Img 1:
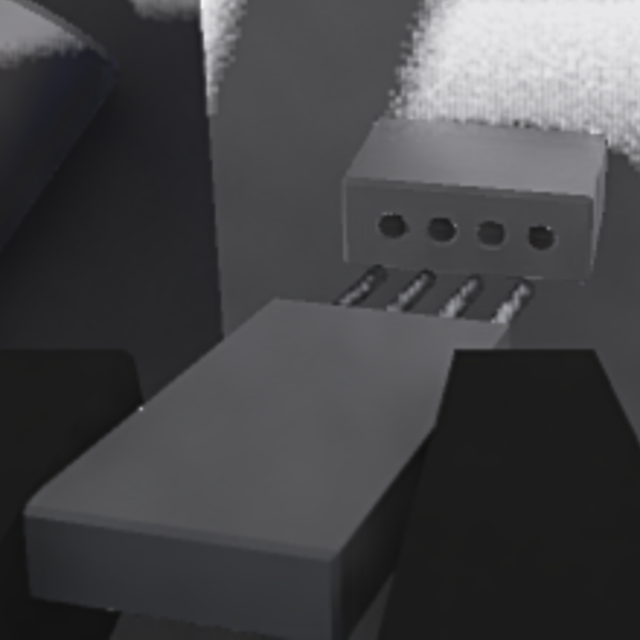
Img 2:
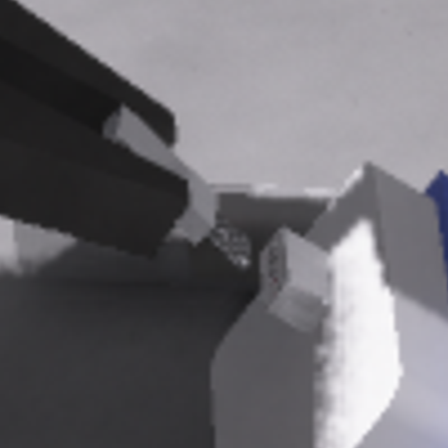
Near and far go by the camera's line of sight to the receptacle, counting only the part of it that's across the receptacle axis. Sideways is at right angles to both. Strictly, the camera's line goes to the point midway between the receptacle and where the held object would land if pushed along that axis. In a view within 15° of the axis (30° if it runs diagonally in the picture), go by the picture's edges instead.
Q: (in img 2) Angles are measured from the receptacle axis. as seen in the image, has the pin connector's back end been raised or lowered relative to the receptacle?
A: it's been raised.
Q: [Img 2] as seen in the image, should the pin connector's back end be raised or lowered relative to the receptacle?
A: it should be lowered.
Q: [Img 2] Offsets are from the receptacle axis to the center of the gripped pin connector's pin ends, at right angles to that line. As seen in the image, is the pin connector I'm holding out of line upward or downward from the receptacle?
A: downward
